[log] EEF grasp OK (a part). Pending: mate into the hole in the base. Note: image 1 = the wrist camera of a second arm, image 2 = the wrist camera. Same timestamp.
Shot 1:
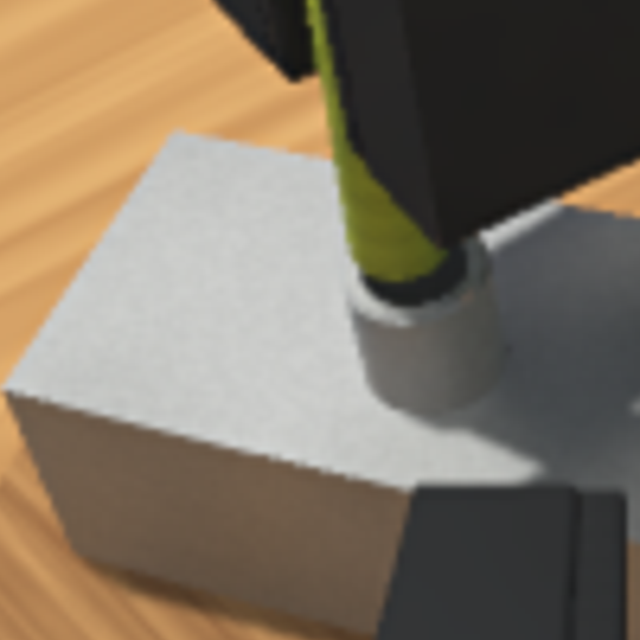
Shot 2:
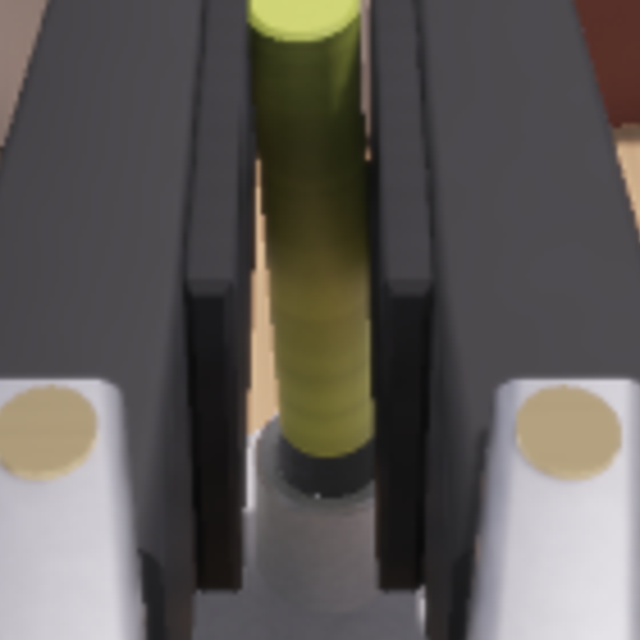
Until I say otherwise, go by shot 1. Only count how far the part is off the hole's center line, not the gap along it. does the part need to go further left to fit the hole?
no
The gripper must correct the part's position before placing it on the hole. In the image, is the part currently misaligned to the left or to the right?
To the left
